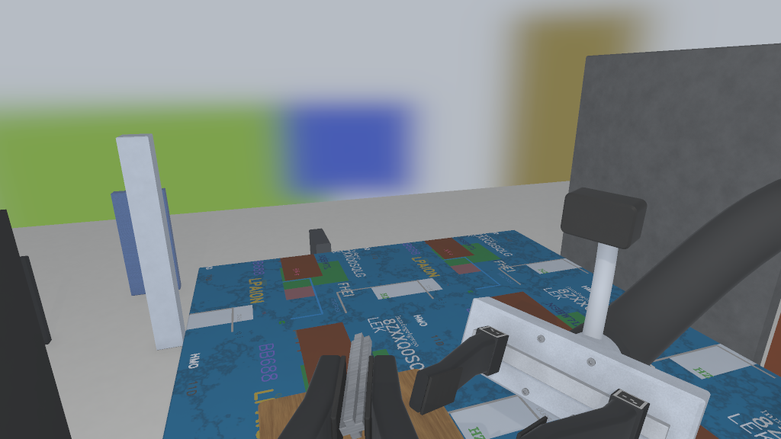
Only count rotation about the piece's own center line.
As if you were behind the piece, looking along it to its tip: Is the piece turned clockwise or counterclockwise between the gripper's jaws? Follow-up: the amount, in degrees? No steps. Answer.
counterclockwise, 20°

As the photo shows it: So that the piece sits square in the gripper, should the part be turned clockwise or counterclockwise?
clockwise

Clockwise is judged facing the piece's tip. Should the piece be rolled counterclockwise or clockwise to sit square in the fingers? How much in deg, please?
counterclockwise, 20°
